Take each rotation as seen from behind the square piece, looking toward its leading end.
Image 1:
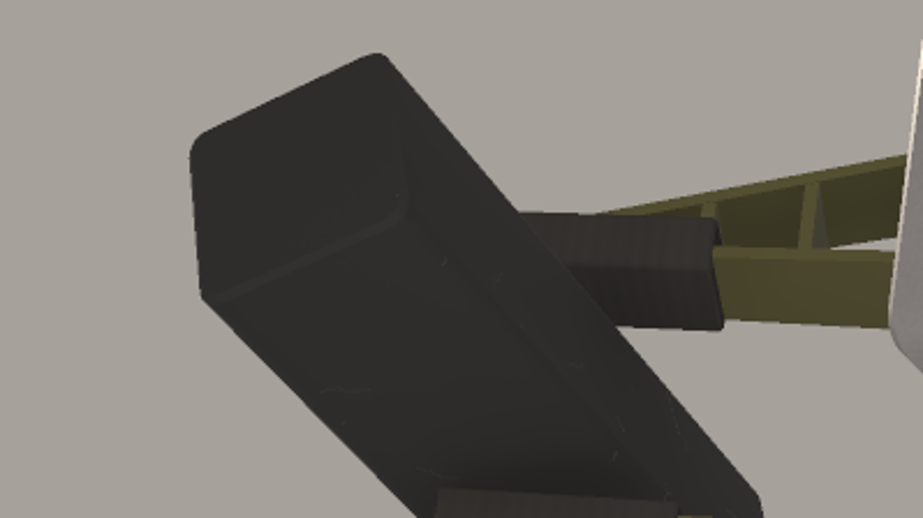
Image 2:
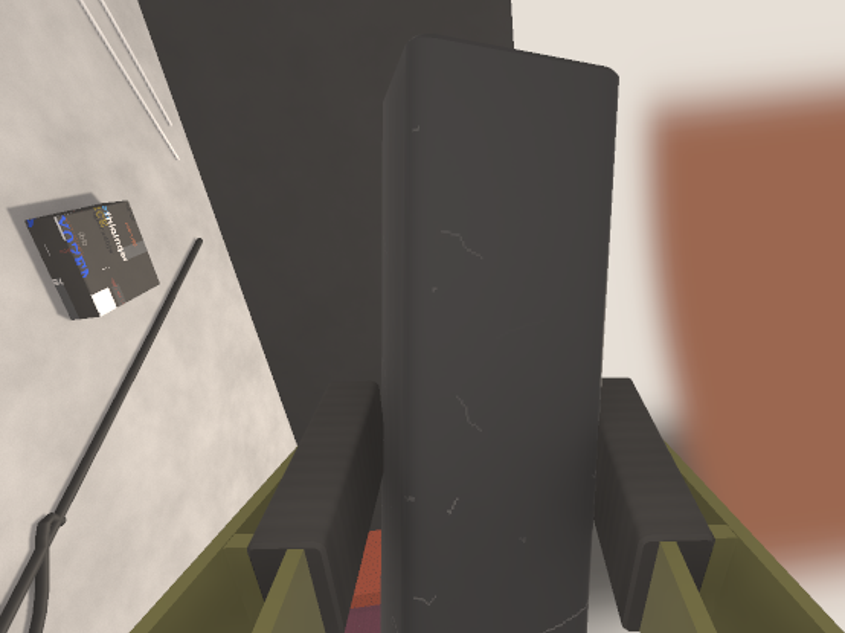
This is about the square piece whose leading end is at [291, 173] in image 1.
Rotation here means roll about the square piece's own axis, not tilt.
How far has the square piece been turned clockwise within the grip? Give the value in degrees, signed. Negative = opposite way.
18
